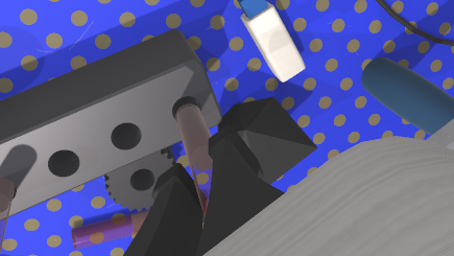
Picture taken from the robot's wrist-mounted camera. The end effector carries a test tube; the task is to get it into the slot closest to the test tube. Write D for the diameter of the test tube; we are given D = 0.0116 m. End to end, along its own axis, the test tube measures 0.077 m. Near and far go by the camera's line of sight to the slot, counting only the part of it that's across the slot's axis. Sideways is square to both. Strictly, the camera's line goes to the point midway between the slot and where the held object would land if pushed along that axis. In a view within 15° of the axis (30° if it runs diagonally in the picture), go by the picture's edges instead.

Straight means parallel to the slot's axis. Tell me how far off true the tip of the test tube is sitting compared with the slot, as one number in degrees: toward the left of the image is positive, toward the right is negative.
-2°
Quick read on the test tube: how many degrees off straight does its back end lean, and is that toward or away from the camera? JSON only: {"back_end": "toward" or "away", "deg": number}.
{"back_end": "toward", "deg": 6}
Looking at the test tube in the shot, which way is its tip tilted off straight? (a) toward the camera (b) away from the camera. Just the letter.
b
